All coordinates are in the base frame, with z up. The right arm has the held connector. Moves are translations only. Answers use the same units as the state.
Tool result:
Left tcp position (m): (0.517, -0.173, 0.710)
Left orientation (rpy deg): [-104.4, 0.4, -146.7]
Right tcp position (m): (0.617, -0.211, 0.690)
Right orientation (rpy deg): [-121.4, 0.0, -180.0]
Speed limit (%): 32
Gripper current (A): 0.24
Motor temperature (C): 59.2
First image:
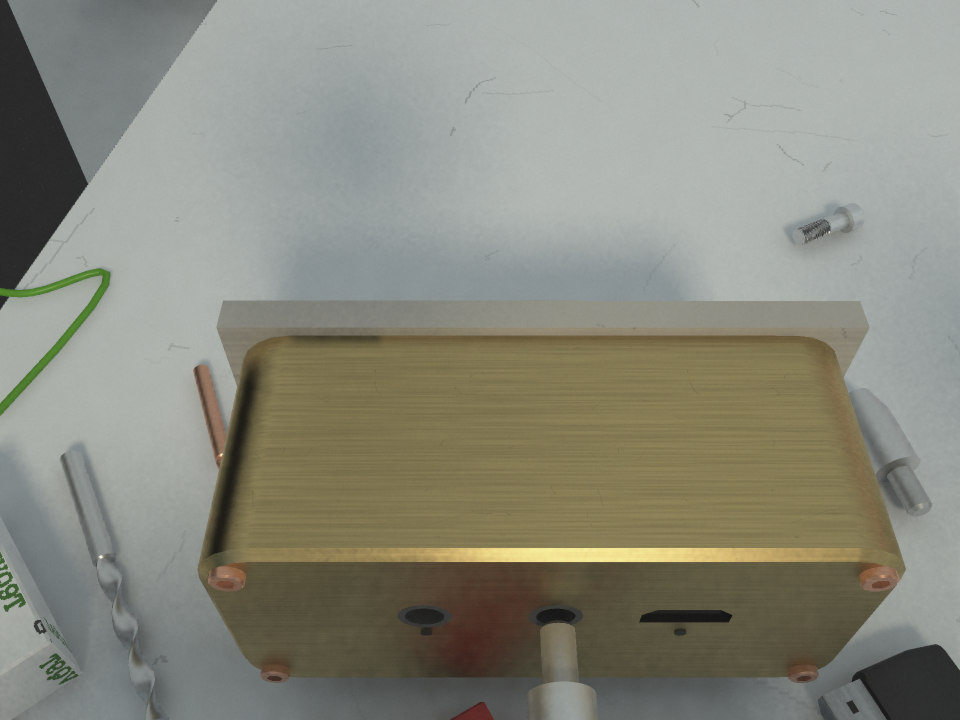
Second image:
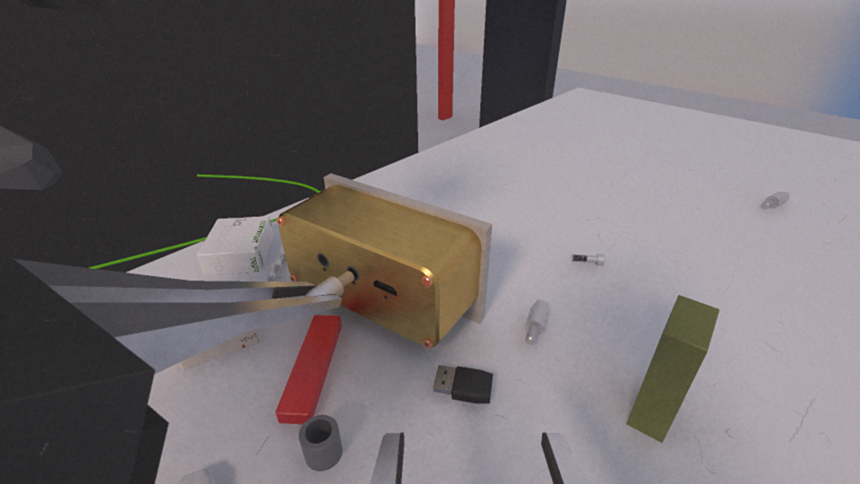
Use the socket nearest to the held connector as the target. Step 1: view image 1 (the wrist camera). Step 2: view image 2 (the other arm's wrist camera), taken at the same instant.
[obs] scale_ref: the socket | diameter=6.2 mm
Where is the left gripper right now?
(0.517, -0.173, 0.710)

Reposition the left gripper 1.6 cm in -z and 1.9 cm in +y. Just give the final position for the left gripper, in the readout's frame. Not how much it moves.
(0.517, -0.154, 0.694)
